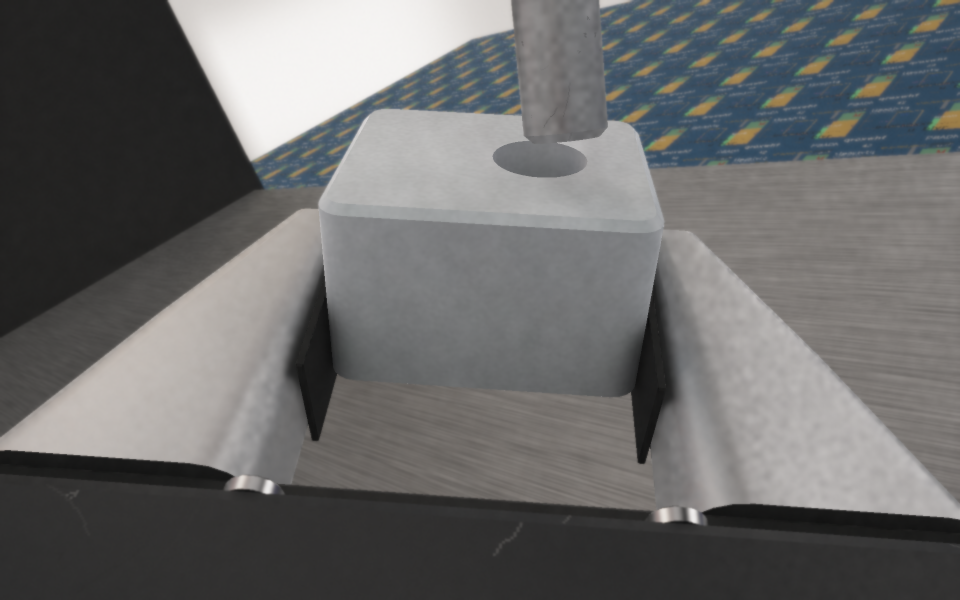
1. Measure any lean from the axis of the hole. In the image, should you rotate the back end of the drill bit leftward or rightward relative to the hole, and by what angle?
Rightward, 10.1°
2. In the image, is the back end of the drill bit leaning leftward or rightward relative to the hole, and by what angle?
Leftward, 10.1°
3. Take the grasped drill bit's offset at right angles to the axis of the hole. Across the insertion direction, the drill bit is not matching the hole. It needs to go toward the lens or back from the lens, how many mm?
Back from the lens, 8.1 mm.
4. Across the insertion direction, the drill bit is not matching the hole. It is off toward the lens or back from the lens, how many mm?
Toward the lens, 8.1 mm.
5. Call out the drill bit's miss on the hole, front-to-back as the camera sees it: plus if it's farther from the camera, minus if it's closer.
-8.1 mm
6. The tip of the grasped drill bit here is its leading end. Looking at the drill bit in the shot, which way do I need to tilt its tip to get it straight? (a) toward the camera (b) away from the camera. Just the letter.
b
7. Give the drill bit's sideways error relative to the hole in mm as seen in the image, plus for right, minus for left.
+2.8 mm
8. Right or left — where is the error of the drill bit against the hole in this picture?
Right
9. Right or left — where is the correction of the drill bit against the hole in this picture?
Left
